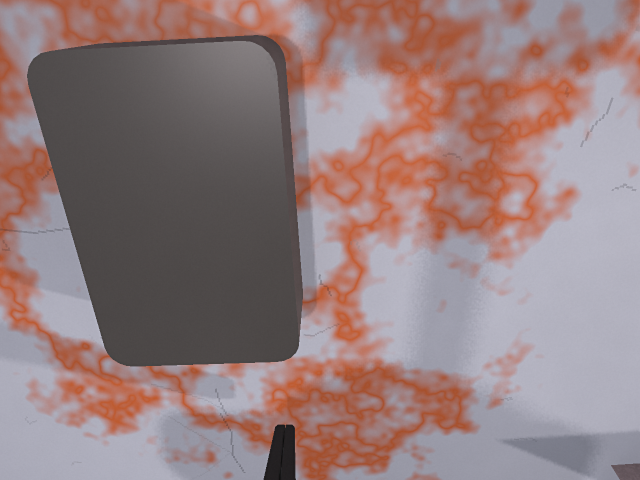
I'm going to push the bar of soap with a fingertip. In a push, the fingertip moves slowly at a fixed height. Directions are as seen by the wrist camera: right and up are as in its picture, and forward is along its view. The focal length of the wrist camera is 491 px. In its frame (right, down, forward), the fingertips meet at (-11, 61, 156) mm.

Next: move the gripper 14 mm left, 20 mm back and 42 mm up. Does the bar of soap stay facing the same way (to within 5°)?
Yes
